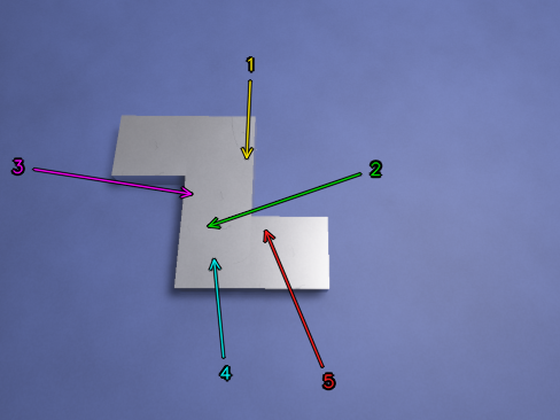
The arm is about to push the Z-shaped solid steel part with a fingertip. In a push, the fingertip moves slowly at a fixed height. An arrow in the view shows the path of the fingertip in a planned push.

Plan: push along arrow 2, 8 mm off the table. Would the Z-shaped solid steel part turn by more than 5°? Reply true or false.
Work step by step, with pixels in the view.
The push goes from [360, 174] to [209, 226].
In the view, it goes mostly left.
The center of mass is at [219, 200].
The push's line passes below the center of mass.
Pushing left, below the center of mass, turns it clockwise.
Answer: true
